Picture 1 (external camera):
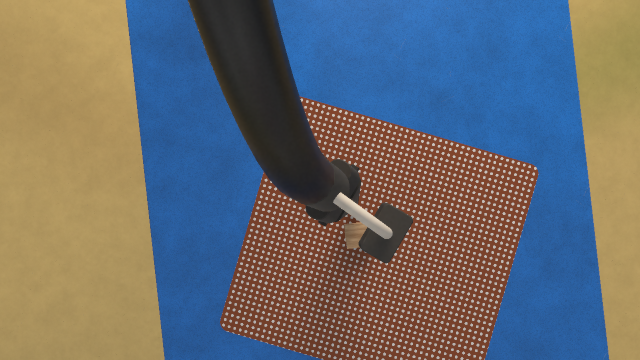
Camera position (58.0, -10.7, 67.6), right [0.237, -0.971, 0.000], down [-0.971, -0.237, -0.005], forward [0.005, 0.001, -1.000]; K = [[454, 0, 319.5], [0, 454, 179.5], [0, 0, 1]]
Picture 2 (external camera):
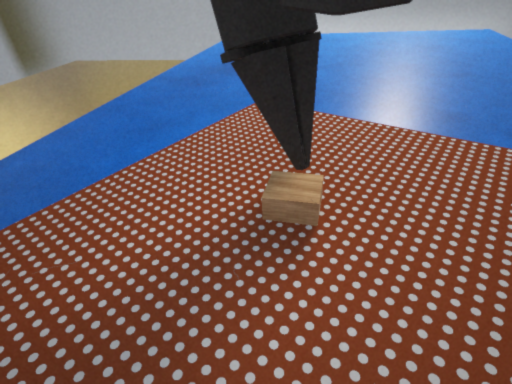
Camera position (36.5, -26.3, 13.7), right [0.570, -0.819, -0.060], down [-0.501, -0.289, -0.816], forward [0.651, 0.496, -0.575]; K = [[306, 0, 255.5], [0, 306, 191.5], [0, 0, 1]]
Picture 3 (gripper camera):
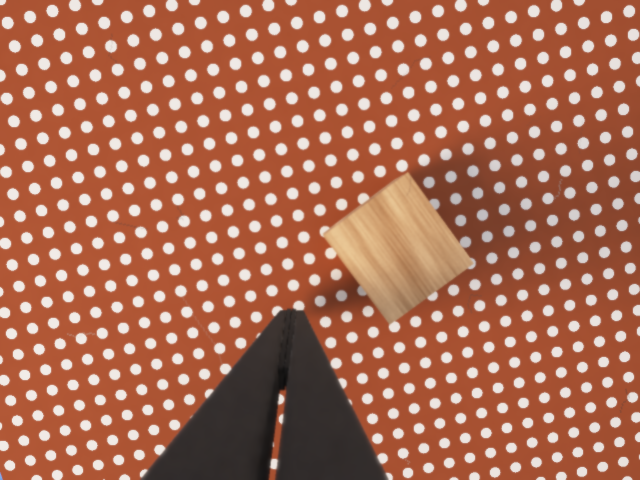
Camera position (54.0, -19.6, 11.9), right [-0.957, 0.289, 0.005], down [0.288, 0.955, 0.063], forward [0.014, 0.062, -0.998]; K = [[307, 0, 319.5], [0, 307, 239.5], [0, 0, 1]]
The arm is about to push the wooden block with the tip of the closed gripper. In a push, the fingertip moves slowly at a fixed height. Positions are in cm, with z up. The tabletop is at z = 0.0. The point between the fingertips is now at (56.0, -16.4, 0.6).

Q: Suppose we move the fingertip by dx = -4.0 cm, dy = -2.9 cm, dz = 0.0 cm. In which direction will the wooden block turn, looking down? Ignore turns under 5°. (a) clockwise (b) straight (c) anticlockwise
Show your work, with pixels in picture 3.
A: The push goes from (292, 317) to (372, 213).
In picture 3, it goes mostly up.
The center of mass is at (392, 247).
The push's line passes left of the center of mass.
Pushing up, left of the center of mass, turns it clockwise.
Answer: a
